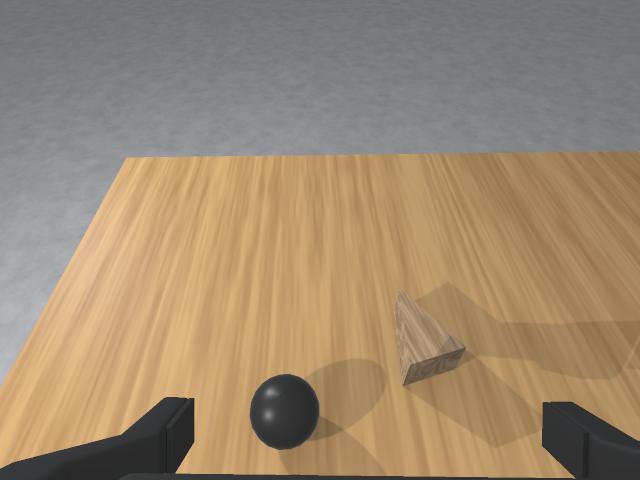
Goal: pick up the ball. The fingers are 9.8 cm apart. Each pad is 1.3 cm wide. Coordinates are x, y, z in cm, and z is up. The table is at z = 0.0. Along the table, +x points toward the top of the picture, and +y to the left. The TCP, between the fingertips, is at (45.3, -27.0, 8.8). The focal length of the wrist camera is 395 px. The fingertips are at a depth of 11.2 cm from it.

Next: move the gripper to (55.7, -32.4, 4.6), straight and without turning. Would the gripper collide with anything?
No.

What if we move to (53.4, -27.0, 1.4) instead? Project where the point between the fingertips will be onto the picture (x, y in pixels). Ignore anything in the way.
(343, 319)

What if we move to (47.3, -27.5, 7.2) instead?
(371, 380)

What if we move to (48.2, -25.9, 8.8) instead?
(325, 332)
